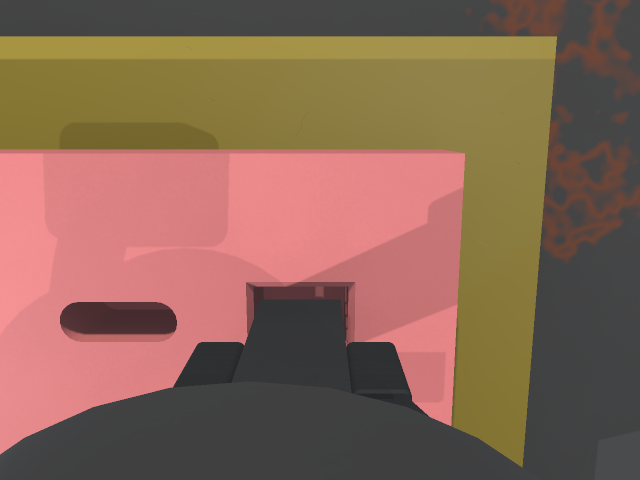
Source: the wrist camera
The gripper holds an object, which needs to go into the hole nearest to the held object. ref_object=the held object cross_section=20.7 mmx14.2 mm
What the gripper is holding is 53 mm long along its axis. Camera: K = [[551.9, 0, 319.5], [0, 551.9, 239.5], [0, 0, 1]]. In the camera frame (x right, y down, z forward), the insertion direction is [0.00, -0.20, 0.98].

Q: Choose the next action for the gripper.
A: It's lined up and straight, so guide it straight in.
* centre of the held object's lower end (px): (300, 325)
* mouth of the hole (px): (300, 322)
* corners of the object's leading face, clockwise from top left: (260, 299), (340, 299), (340, 351), (261, 351)
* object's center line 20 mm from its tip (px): (297, 357)
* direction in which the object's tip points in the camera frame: [0.00, -0.20, 0.98]
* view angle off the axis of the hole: 20 degrees
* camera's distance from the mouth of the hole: 14.5 cm
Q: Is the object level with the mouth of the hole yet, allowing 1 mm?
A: yes
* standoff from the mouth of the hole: 0 mm
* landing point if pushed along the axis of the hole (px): (300, 325)
